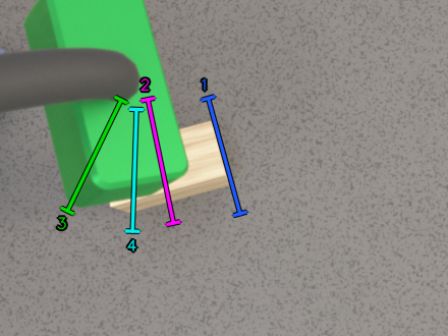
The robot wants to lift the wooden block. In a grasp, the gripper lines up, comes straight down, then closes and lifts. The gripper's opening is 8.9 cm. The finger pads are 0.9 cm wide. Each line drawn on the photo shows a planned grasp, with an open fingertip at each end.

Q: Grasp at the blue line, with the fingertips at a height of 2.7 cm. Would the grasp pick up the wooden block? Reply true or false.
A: true
